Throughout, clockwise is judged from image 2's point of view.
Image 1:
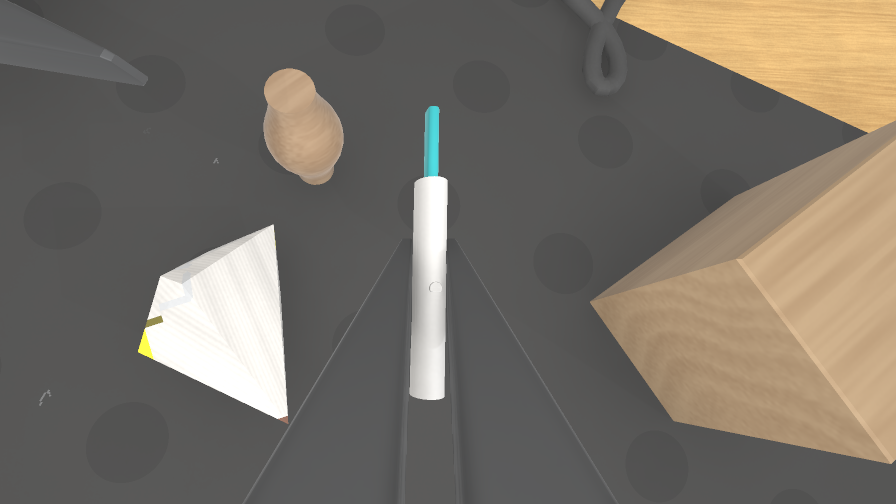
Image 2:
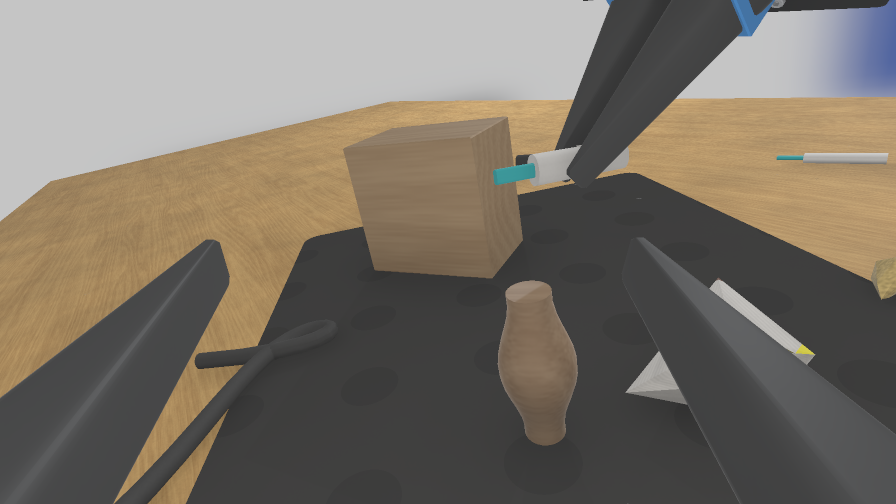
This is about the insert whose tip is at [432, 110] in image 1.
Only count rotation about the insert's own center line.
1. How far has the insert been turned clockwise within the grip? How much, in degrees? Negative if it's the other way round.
-14
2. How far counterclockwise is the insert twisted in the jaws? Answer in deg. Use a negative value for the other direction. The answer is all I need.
+14
